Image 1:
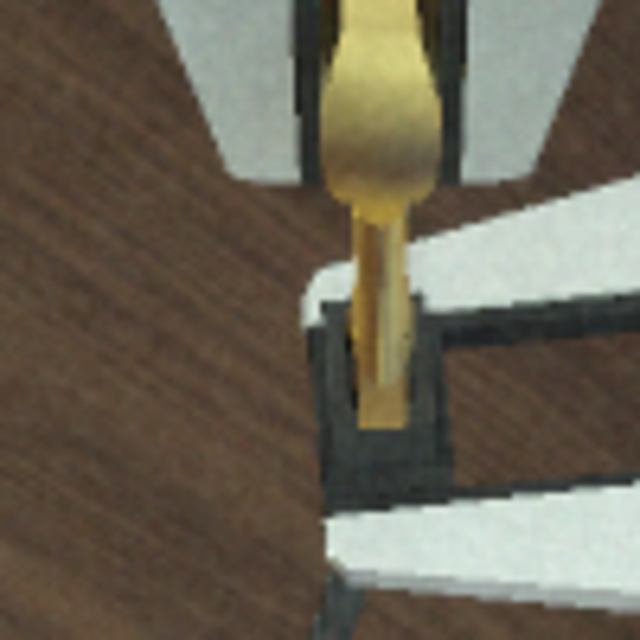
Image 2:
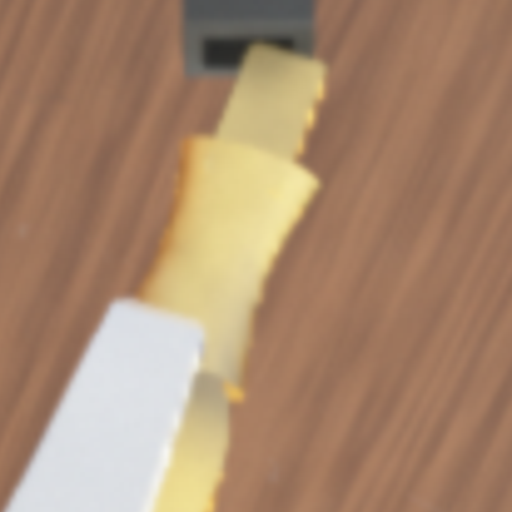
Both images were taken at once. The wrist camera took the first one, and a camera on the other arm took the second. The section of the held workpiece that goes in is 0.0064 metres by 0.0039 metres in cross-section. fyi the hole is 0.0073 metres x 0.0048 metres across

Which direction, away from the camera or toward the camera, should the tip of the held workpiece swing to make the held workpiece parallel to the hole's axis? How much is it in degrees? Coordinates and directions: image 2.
3° toward
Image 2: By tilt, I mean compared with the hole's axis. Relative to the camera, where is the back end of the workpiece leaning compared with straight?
Toward the camera
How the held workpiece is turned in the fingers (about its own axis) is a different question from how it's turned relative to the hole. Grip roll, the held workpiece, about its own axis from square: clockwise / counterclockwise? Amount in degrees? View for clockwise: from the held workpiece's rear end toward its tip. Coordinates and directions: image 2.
0°
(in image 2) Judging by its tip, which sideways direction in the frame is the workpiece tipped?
Right
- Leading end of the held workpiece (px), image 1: (382, 397)
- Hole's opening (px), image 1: (378, 360)
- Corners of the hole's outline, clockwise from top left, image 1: (344, 319), (403, 313), (412, 402), (352, 408)
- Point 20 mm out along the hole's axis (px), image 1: (373, 282)
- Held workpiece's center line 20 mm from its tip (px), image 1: (381, 243)
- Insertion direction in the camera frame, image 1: [0.01, 0.15, 0.99]
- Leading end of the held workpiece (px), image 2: (288, 64)
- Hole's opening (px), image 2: (248, 53)
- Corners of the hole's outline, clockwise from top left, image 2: (203, 37), (293, 37), (292, 69), (204, 69)
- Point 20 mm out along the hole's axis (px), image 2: (248, 270)
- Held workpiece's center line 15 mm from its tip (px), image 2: (231, 213)
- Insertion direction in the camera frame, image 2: [0.00, -0.89, 0.45]
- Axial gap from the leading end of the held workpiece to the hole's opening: 1.0 mm
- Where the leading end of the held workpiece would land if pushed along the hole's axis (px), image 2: (288, 53)
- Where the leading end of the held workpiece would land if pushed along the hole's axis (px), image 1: (382, 400)
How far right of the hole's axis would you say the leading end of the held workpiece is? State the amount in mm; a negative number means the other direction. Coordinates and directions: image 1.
0.2
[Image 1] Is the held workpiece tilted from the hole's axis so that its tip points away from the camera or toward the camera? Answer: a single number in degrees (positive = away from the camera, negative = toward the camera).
-18
